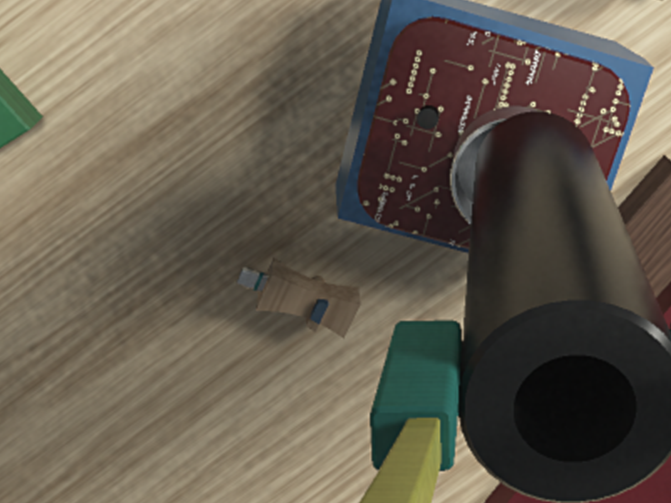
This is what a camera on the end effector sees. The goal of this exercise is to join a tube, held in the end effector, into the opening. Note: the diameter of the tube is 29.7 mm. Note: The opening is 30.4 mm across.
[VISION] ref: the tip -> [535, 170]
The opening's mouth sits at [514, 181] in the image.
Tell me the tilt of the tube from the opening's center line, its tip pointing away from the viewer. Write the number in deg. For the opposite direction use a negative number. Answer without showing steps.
0.0
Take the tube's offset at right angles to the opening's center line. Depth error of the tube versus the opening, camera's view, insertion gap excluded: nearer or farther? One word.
nearer
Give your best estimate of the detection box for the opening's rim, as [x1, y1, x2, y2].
[455, 123, 574, 236]
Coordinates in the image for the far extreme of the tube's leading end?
[542, 226]
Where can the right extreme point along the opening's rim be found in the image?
[574, 174]
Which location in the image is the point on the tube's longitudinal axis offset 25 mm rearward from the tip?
[540, 203]
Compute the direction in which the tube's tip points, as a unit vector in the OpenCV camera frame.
[-0.02, -0.31, 0.95]
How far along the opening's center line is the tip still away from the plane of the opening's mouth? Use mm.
6.3 mm
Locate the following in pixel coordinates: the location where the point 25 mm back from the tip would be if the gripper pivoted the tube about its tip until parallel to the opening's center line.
[540, 203]
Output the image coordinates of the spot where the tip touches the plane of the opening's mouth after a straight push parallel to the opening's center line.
[534, 163]
